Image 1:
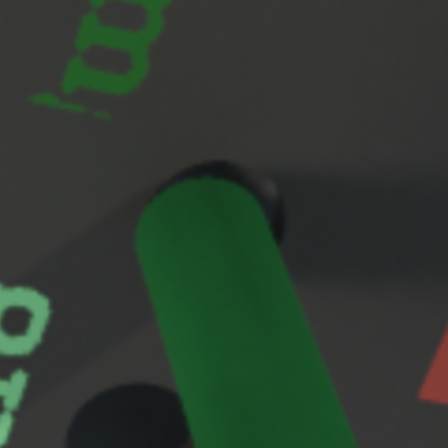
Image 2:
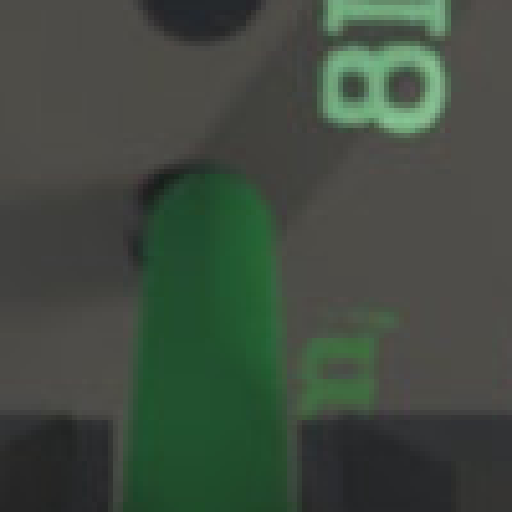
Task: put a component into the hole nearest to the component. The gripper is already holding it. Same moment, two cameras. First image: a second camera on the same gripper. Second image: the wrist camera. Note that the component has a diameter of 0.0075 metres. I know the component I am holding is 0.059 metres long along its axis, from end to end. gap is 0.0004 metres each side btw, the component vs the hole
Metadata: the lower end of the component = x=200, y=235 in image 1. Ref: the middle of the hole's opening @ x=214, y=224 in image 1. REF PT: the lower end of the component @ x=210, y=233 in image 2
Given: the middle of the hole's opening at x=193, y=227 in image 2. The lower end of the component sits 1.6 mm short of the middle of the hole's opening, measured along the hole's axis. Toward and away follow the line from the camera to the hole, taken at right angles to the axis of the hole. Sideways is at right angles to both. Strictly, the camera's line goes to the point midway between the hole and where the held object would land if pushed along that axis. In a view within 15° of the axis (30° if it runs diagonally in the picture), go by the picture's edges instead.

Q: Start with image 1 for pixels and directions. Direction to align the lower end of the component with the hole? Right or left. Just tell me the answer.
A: right

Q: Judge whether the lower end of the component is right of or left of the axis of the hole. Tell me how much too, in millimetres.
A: left, 0.9 mm
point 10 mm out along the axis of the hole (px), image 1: x=245, y=313
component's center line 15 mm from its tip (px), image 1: x=250, y=375
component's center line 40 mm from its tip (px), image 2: x=206, y=491
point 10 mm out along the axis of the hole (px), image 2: x=192, y=275
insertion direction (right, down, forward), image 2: [0.00, -0.12, 0.99]
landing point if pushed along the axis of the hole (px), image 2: x=210, y=225
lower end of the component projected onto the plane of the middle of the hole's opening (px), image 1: x=196, y=222
